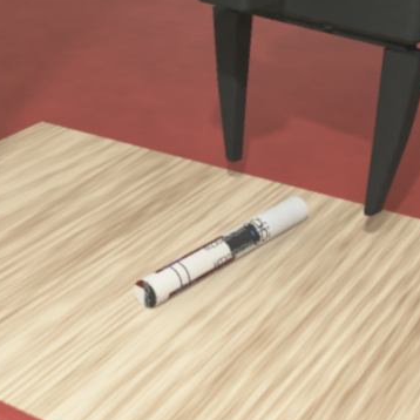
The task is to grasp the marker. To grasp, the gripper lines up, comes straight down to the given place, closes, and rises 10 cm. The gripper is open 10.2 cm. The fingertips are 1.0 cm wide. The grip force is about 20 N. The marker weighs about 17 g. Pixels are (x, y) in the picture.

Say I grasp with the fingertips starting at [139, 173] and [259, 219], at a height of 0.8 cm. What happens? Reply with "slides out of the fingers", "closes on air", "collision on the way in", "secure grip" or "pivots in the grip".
collision on the way in
